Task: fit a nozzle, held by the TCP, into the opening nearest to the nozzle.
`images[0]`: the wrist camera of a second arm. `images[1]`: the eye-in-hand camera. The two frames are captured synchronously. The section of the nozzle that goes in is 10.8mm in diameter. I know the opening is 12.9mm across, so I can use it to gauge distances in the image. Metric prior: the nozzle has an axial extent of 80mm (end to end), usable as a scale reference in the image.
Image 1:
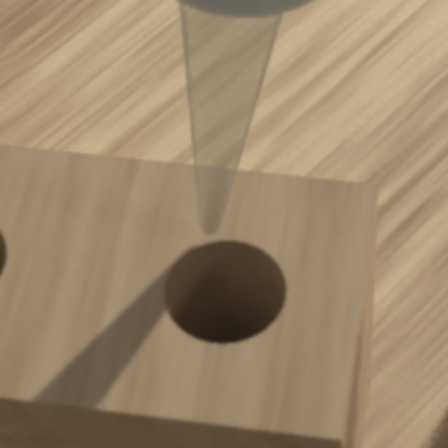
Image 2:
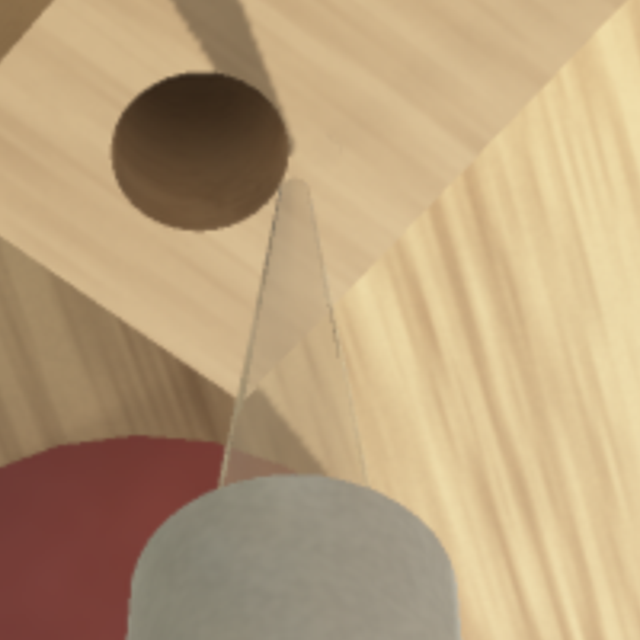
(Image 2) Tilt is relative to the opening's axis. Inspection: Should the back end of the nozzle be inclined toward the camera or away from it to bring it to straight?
The back end should be inclined 6° toward the camera.

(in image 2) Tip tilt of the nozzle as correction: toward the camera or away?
As correction, the tip should be tilted 6° away from the camera.

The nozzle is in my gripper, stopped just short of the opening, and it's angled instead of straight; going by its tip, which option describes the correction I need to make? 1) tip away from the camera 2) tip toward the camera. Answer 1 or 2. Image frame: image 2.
1

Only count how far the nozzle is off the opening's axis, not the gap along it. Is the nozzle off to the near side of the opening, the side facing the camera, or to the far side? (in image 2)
far

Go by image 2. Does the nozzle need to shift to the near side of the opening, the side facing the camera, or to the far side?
near

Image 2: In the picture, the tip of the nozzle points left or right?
right

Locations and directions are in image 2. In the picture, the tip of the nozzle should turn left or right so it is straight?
left

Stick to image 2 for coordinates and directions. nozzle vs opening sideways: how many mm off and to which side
6.5 mm, right

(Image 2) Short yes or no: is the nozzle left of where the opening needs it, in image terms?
No
